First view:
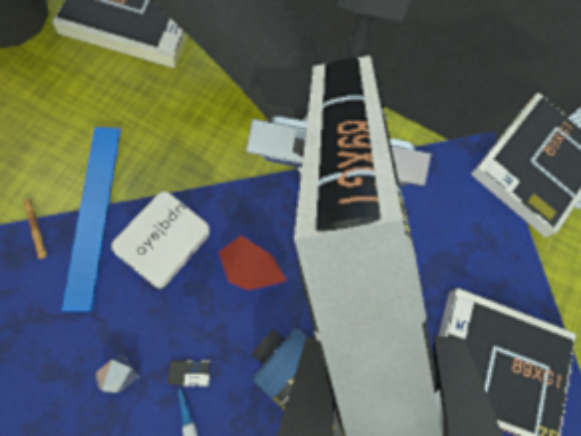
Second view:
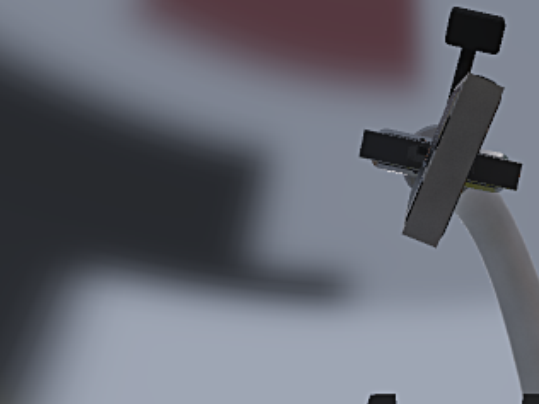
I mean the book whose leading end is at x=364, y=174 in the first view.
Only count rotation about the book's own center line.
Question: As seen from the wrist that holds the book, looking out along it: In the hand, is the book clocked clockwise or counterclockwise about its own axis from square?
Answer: Counterclockwise

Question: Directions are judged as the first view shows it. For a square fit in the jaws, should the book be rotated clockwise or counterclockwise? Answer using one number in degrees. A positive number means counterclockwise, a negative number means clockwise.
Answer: -10.6

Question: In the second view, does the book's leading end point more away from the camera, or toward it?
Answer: Toward
